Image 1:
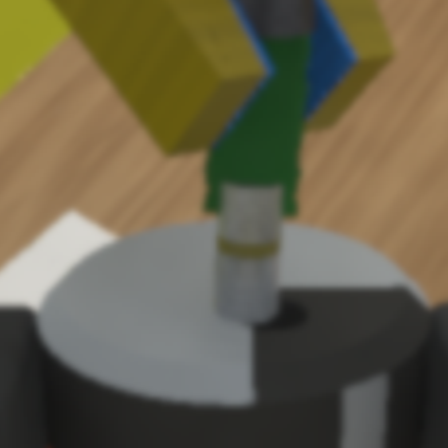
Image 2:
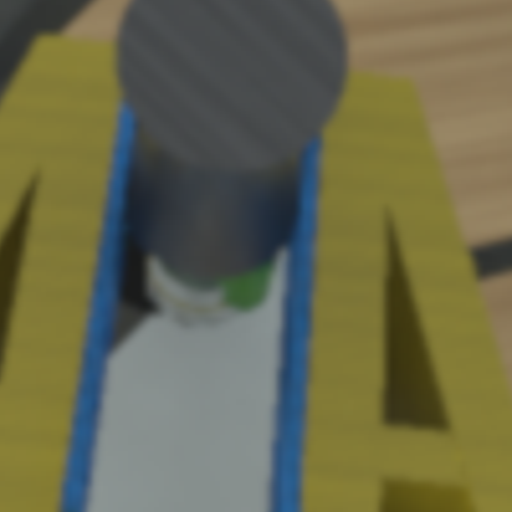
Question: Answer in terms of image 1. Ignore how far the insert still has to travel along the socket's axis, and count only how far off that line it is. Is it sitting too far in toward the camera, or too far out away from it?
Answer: Too far in toward the camera
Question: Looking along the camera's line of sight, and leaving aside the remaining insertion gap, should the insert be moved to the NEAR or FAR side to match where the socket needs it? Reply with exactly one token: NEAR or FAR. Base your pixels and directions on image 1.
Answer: FAR
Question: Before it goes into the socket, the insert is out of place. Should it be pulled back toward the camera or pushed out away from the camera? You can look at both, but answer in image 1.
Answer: Pushed out
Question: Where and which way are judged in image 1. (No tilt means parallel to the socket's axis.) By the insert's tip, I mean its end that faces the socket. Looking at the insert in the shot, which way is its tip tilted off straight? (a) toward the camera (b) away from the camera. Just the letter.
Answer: a
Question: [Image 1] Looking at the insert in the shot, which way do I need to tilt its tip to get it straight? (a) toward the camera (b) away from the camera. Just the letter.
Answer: b
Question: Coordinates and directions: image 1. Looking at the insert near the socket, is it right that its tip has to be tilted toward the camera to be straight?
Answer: No
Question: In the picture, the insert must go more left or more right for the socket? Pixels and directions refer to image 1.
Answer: More right
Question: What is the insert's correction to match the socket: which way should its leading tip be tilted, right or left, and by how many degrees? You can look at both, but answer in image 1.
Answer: Right, 3 degrees
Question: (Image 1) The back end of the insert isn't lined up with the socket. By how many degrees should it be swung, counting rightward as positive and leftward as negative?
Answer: -3°
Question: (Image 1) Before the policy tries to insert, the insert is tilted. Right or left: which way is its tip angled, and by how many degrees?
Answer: Left, 3 degrees
